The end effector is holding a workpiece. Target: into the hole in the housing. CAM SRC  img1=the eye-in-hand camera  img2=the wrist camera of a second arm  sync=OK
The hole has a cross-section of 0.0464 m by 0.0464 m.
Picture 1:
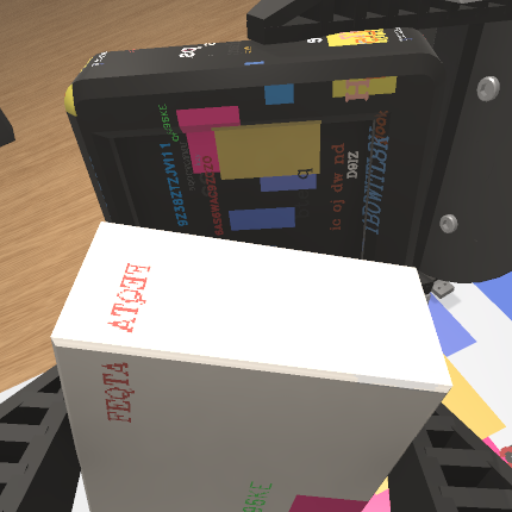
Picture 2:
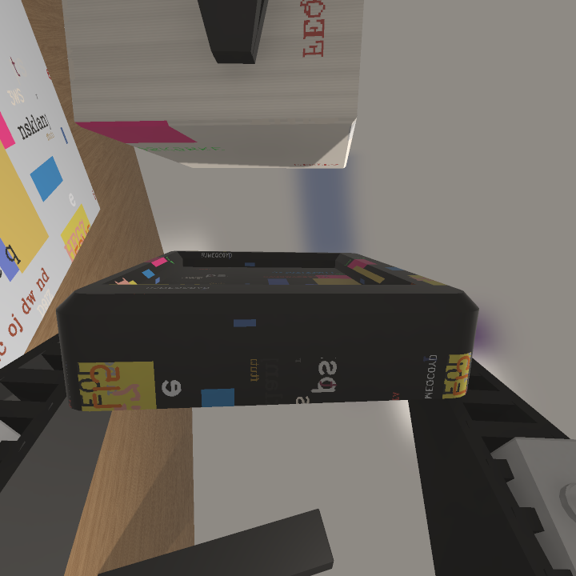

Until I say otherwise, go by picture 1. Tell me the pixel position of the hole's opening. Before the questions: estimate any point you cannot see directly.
[251, 247]
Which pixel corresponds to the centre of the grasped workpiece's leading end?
[243, 348]
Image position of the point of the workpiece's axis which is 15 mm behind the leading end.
[238, 419]
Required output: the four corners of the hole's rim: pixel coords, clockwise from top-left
[105, 143], [377, 124], [358, 323], [165, 331]
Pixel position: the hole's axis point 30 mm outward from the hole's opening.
[245, 357]
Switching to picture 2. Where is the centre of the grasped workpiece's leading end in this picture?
[245, 153]
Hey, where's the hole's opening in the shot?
[262, 263]
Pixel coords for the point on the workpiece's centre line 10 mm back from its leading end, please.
[245, 103]
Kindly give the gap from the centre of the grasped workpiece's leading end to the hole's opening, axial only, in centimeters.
2.44
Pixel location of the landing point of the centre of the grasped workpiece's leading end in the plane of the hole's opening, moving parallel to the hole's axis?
[246, 262]
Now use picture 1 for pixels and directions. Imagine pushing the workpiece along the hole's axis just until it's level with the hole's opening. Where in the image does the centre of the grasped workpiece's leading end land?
[248, 262]
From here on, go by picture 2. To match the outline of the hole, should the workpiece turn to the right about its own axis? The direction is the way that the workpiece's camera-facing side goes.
Yes
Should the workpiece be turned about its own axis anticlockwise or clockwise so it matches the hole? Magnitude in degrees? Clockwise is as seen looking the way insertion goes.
14° anticlockwise
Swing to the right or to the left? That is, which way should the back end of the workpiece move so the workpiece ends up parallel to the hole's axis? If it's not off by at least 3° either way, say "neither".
neither
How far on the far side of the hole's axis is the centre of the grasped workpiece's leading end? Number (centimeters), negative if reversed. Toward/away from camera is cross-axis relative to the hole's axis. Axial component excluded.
0.10
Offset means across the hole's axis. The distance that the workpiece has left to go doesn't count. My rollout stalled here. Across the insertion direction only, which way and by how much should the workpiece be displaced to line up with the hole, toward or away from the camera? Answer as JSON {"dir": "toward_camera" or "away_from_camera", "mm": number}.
{"dir": "toward_camera", "mm": 1.0}
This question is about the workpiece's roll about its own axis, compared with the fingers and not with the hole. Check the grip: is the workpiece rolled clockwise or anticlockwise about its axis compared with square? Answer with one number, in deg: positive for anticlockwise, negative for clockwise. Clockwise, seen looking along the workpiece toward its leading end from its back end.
-5
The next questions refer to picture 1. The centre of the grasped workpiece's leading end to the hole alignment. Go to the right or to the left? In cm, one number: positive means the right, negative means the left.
0.04
